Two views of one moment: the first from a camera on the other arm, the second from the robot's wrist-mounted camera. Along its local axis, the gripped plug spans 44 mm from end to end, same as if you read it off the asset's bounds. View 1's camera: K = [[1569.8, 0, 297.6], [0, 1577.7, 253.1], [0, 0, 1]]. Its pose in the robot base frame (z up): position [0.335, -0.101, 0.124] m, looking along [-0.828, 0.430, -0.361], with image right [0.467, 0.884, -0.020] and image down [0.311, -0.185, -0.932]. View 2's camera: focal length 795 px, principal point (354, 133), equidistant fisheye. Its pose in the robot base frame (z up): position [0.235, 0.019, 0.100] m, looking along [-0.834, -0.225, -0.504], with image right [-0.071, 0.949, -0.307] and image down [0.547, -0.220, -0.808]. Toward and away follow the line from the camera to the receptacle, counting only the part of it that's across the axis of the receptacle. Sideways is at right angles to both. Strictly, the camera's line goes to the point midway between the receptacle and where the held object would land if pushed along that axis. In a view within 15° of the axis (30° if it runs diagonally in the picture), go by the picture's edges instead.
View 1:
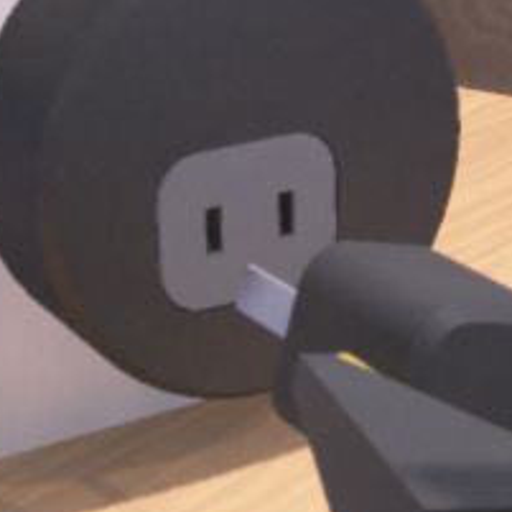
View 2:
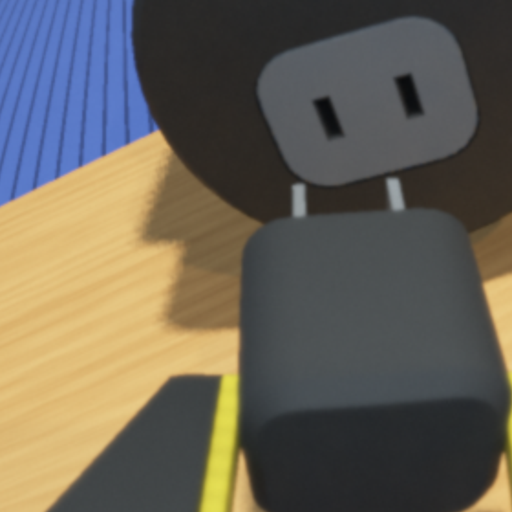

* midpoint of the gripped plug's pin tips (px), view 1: (277, 286)
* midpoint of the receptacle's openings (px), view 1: (250, 222)
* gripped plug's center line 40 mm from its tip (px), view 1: (464, 396)
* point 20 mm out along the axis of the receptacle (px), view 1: (321, 262)
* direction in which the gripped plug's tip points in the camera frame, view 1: [-0.59, -0.33, 0.74]
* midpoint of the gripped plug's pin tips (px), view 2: (345, 198)
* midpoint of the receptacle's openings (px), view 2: (368, 107)
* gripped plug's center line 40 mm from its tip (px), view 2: (375, 442)
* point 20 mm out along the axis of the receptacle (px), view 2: (369, 186)
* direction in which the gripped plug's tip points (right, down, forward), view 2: [-0.08, -0.55, 0.83]
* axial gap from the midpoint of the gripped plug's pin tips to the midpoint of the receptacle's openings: 15.6 mm
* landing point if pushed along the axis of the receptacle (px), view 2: (347, 137)
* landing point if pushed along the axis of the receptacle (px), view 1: (224, 253)

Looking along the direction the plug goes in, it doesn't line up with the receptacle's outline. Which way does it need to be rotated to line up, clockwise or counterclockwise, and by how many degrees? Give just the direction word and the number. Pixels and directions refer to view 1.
counterclockwise 17

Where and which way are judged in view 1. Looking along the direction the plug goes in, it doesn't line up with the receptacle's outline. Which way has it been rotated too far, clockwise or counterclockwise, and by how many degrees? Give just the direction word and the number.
clockwise 17

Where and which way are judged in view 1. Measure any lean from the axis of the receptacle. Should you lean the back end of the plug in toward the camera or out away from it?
toward

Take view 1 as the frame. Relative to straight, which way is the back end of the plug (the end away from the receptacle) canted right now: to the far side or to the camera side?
Far side

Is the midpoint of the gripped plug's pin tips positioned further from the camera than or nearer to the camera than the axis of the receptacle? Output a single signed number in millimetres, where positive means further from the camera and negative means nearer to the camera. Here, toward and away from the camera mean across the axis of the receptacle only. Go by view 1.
-1.2

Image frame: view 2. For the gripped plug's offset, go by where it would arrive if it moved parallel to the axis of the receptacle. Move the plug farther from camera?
No

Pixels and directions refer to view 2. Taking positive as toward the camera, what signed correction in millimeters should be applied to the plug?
+5.3 mm
